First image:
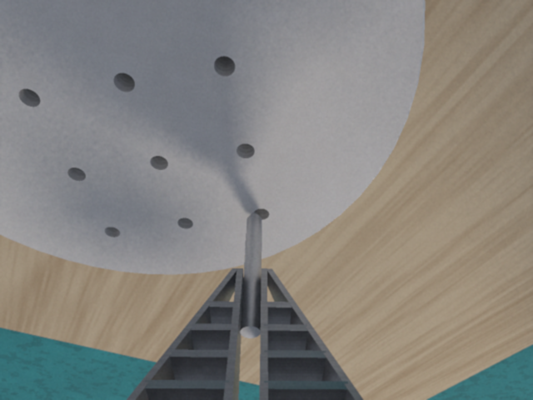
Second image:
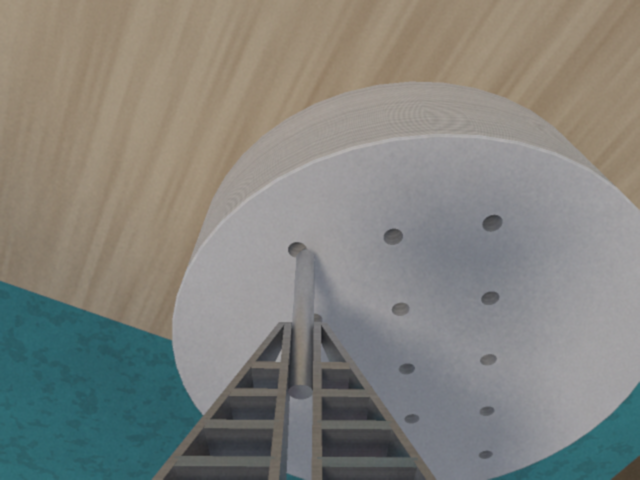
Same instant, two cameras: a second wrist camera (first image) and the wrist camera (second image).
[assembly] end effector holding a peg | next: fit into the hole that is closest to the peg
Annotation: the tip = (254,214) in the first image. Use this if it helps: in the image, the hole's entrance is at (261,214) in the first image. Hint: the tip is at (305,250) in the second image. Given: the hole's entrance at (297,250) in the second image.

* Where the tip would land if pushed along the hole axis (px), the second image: (305,250)
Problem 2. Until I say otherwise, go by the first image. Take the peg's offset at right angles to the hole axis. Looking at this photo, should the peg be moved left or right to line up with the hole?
It should be moved right.
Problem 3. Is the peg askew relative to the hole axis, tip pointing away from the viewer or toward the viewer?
Away
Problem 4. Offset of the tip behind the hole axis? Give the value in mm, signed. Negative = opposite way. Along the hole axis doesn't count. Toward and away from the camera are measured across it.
0
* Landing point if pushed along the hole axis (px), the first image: (254,214)
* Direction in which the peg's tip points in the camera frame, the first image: [0.00, -0.63, 0.78]
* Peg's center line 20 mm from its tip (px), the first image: (252,260)
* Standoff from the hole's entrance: 0 mm
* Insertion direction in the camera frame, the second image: [0.00, -0.56, 0.83]
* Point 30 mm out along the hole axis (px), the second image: (291,330)
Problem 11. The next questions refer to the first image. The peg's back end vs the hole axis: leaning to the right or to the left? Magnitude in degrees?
0°
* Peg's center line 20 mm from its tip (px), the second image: (303,306)
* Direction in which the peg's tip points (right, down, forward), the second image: [0.00, -0.63, 0.78]
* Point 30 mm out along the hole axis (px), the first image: (260,293)
